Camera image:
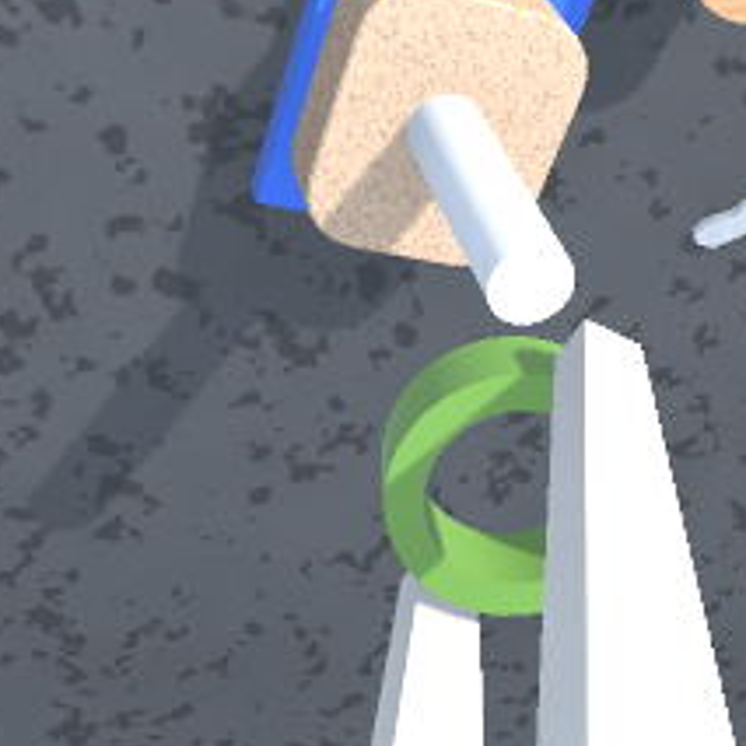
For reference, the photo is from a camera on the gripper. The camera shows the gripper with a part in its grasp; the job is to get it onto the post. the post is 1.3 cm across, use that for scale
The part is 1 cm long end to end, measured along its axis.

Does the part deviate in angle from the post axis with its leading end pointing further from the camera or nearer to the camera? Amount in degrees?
further, 19 degrees
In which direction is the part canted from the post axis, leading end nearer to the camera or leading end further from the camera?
further
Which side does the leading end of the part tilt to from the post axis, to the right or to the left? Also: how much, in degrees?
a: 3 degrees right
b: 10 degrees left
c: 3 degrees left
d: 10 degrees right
a
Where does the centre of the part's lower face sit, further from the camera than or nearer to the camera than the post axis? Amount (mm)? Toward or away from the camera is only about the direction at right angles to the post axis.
nearer, 20.6 mm
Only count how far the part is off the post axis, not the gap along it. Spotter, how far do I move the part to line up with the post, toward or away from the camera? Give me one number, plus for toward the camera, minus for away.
-20.6 mm
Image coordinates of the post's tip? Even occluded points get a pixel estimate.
(531, 285)
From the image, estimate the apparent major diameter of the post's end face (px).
92 px
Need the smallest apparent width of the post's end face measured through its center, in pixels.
72 px
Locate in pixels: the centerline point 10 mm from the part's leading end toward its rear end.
(520, 498)
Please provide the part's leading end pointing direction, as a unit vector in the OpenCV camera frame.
[-0.17, -0.41, 0.90]
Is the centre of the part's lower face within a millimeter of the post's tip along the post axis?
no
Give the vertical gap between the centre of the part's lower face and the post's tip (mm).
49.1 mm
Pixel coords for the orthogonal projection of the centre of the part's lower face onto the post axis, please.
(661, 520)
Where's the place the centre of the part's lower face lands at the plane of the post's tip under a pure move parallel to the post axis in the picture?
(398, 212)
